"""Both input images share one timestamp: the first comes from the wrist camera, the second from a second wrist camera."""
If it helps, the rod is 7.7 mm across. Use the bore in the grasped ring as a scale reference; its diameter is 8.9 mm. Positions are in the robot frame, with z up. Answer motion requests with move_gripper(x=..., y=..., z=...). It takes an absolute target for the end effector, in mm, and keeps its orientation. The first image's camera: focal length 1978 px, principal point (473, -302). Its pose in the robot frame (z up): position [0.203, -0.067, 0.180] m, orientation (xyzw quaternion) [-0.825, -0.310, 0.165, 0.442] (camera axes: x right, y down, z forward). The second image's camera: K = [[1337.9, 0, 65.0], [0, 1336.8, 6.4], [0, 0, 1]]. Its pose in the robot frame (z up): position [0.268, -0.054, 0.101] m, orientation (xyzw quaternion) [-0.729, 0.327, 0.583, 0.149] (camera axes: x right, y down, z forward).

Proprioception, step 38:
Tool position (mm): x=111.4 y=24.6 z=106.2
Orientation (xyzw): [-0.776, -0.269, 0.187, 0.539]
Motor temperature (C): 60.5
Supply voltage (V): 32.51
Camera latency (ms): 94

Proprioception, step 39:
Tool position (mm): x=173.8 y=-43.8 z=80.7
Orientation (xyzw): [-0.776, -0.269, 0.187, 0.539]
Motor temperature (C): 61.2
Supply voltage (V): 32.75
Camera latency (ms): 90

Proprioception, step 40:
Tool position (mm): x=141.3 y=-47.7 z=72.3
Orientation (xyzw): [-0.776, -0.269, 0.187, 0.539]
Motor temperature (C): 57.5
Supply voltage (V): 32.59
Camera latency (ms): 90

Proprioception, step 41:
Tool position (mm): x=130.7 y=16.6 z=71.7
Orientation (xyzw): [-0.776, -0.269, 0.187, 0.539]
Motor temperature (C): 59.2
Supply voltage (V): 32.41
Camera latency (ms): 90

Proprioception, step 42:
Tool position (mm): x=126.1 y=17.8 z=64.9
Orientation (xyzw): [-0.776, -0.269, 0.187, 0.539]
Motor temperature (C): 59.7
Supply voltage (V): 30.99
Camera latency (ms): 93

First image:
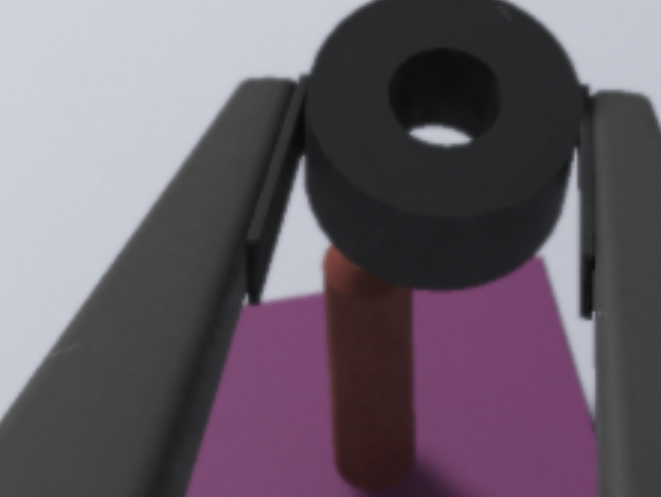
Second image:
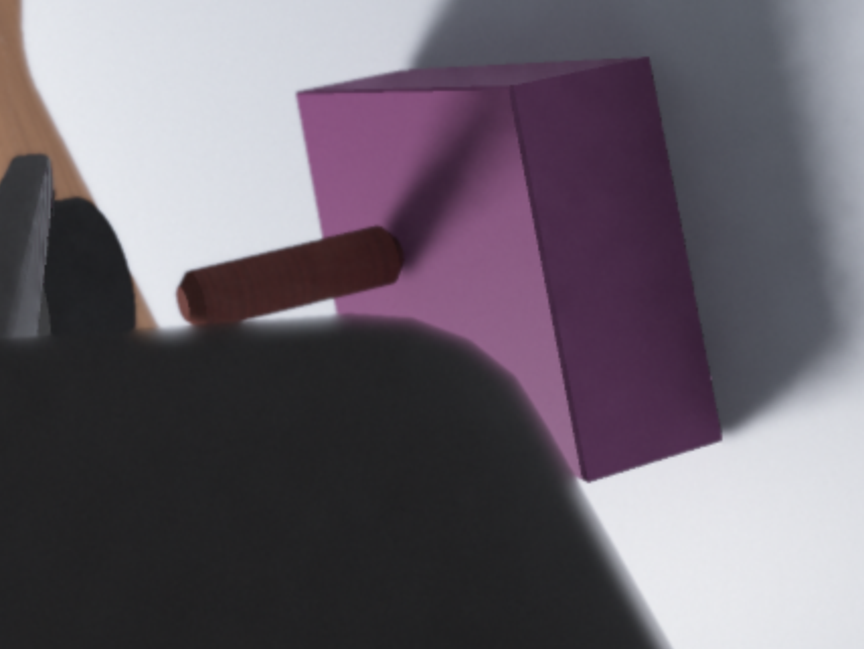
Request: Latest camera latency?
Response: 93 ms

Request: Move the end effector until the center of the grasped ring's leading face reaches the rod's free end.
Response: move_gripper(x=120.0, y=15.6, z=53.1)
